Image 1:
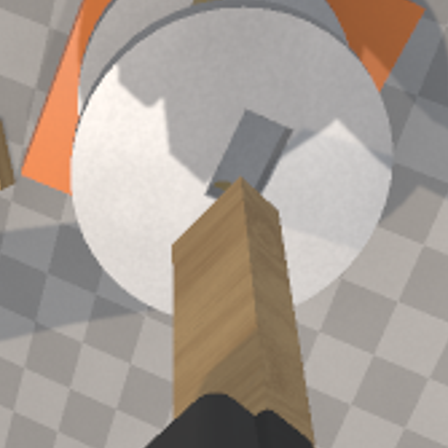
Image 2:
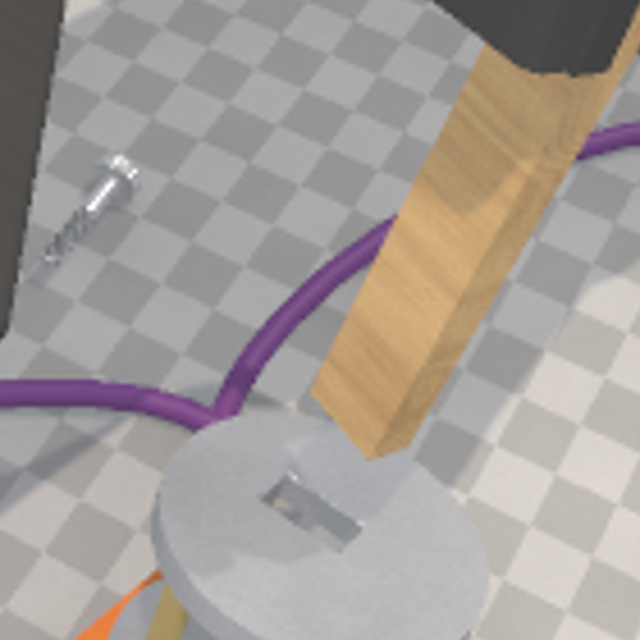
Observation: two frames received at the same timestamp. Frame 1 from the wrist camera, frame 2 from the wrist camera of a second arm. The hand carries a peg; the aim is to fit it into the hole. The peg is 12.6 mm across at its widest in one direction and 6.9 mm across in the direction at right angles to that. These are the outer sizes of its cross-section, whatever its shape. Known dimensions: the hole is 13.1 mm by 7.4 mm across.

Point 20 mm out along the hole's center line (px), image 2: (357, 405)
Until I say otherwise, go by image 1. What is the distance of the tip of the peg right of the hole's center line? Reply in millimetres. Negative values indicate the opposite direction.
-5.0
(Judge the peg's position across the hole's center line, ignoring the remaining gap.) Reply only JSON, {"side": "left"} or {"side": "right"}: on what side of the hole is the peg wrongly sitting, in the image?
{"side": "left"}
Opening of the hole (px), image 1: (248, 163)
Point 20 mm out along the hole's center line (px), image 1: (262, 220)
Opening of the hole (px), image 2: (312, 512)
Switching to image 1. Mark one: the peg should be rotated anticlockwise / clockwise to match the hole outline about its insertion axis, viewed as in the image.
anticlockwise
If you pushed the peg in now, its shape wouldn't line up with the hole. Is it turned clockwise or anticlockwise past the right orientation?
It's turned clockwise past it.
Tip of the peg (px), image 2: (358, 419)
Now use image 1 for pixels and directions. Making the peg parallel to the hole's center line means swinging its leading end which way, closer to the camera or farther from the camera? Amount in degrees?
Farther, 3.3 degrees
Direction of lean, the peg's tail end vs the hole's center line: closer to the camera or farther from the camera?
Farther
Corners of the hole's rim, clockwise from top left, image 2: (259, 497), (287, 473), (363, 526), (337, 551)
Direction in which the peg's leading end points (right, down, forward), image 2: [-0.32, 0.73, 0.61]
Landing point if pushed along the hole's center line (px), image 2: (307, 537)
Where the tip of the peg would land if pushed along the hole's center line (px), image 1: (213, 165)
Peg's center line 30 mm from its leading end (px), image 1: (235, 358)
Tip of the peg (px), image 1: (224, 227)
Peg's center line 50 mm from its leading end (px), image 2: (532, 97)
